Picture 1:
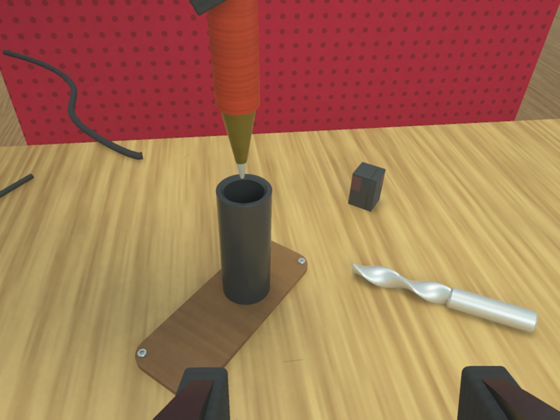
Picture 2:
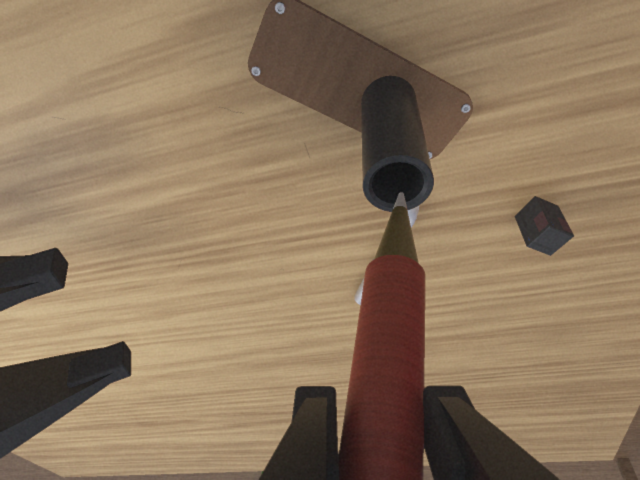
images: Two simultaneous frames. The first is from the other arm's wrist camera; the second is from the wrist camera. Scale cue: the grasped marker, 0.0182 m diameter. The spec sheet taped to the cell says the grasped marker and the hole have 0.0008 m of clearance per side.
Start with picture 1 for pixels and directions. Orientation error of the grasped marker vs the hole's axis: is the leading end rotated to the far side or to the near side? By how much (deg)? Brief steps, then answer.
If it were straight, the grasped marker would be seen about 56° from end-on
It's seen about 49° from end-on
Its rear end leans 56 - 49 = 7° to the near side, so its leading end points to the far side
So: far side, 7°
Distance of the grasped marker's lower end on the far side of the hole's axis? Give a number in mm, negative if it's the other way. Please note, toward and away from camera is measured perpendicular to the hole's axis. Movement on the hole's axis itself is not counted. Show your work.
Picture 1: leading end at (242, 177), hole at (244, 189)
Picture 2: leading end at (401, 194), hole at (398, 185)
Let g be the gap along the axis, d the offset away from picture 1's camera, and s the offset to the right in picture 1
s ≈ -0.8 mm
In picture 1 it looks 5.6 mm out along the axis: 0.81 g + 0.59 d = 5.6
In picture 2 it looks 0.9 mm across the axis (right is positive): 1.0 d = 0.9
Solving: g = 6.3 mm, d = 0.9 mm
So: 0.9
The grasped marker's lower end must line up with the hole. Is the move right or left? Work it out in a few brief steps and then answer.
Leading end at (242, 177), hole at (244, 189)
Gap along the axis ≈ 6.3 mm
Pushed straight in, it lands at (242, 188)
Its miss has a component of 1.6 px left
Scale that way ≈ 2.08 px/mm
Offset = 1.6 / 2.08 = 0.8 mm
So: right
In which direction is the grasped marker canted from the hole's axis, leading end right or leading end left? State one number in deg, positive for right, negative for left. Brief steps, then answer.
Leading end at (242, 177)
50 mm back along its center line: (236, 82)
If it were straight, that would be at (239, 75)
The difference has a component of 2.8 px left
At about 2.5 px/mm, that's 2.8 / 2.5 = 1.1 mm
Its rear end leans asin(1.1 / 50) = 1° that way, so its leading end points right
So: 1
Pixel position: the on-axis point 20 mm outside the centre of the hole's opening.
(243, 153)
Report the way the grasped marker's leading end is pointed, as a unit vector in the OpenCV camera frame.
[-0.02, 0.70, 0.71]
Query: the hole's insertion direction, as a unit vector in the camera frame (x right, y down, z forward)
[-0.03, 0.78, 0.62]
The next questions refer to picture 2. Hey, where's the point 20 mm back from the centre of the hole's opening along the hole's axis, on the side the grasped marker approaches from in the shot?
(401, 220)
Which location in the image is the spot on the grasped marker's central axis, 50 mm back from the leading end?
(393, 300)
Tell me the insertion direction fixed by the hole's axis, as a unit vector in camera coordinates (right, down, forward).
[0.06, -0.70, 0.71]
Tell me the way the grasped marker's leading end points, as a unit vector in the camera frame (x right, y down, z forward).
[0.18, -0.69, 0.70]
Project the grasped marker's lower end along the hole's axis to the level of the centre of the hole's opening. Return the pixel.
(400, 184)
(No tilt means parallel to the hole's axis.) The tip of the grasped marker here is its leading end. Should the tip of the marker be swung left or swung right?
It should be swung left.
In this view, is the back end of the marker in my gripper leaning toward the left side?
Yes
